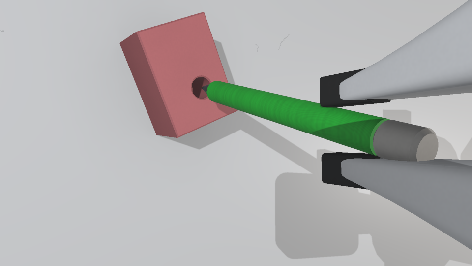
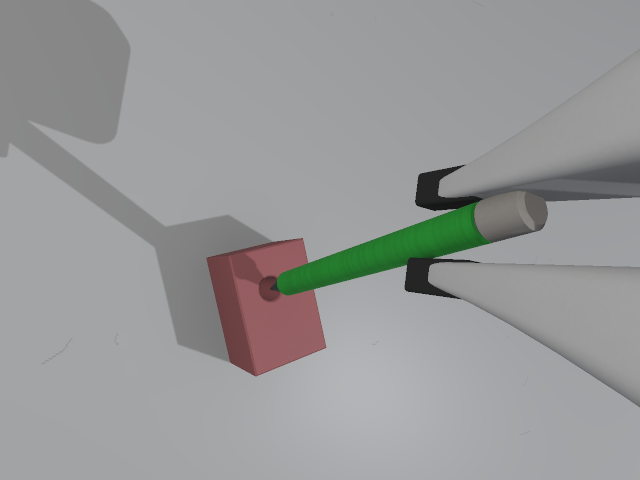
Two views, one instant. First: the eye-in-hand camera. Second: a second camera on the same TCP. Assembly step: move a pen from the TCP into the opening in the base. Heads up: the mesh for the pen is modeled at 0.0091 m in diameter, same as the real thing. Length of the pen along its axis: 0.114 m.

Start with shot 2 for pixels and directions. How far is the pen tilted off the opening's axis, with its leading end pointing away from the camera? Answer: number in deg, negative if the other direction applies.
0

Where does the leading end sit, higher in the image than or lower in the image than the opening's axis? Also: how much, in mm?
0.0 mm

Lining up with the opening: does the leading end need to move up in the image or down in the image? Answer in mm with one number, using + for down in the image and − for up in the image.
0.0

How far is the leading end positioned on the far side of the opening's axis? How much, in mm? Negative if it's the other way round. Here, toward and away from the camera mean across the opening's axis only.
-0.1
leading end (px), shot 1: [202, 87]
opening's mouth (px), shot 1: [202, 87]
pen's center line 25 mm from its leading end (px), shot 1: [228, 94]
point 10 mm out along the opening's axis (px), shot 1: [211, 86]
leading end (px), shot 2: [271, 288]
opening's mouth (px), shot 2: [271, 288]
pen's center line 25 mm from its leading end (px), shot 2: [301, 279]
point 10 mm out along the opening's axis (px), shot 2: [282, 289]
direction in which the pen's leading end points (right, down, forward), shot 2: [-0.53, 0.23, 0.82]
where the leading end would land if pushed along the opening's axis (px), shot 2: [270, 288]
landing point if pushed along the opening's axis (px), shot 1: [202, 87]
